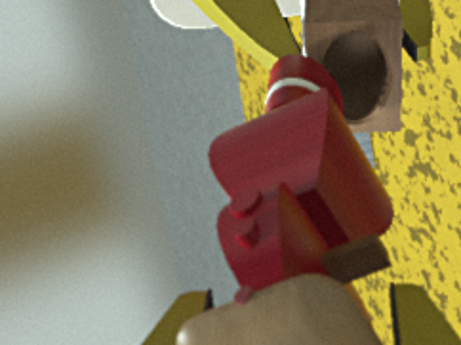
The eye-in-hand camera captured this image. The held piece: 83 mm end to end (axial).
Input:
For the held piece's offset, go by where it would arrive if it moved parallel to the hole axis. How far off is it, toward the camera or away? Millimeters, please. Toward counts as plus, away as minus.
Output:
-2 mm

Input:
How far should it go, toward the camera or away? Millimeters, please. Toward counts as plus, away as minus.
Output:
+2 mm

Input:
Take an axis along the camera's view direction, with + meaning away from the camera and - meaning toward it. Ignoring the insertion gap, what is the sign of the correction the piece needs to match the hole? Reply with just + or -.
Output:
-

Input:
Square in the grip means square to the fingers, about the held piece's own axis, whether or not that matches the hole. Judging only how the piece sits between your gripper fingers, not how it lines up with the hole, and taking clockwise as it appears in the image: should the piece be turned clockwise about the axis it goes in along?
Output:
Yes

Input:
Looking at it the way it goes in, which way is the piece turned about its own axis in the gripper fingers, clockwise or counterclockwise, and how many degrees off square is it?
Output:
25° counterclockwise

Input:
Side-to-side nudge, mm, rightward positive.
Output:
12 mm

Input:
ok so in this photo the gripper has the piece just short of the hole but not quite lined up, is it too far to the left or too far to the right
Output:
too far to the left

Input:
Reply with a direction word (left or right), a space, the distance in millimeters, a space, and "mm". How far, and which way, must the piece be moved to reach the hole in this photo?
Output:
right 12 mm

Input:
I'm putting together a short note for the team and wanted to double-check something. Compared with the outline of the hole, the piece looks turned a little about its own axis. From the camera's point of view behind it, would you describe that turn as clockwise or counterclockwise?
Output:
Counterclockwise

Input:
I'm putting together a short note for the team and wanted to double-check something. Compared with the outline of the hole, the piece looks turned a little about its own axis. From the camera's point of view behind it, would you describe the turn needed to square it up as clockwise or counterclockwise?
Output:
Clockwise

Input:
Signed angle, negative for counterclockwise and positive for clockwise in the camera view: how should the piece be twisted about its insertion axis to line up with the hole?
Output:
25°
